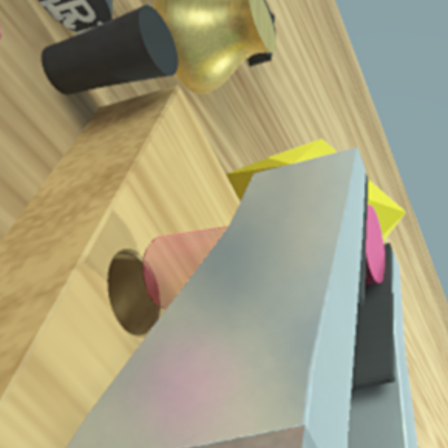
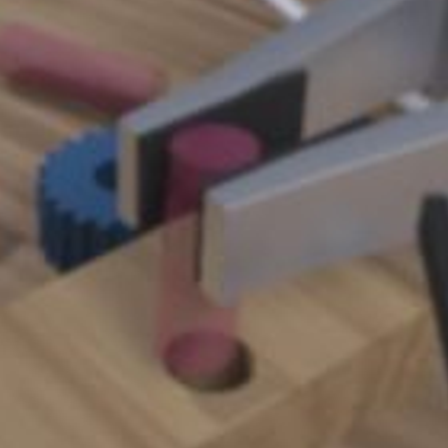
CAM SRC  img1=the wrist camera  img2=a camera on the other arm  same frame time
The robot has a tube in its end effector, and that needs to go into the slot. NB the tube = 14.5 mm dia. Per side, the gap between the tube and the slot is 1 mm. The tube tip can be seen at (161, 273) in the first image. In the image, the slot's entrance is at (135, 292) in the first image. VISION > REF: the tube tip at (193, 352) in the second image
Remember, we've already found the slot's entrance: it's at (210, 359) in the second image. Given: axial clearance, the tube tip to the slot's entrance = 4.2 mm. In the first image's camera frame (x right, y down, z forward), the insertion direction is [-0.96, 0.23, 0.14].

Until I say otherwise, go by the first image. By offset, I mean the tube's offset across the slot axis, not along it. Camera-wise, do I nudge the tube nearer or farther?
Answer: nearer
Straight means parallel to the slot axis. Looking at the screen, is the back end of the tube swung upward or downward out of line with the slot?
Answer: downward
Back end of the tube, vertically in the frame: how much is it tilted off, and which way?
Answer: 5.1°, down
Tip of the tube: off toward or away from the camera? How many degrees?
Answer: Away, 3.3°
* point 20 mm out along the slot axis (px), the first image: (231, 270)
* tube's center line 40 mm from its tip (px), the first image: (356, 246)
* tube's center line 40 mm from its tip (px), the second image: (214, 164)
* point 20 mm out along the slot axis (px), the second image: (215, 277)
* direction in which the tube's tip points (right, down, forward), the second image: [-0.05, 0.83, 0.56]
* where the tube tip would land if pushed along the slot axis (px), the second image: (192, 369)
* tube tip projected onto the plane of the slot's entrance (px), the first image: (142, 277)
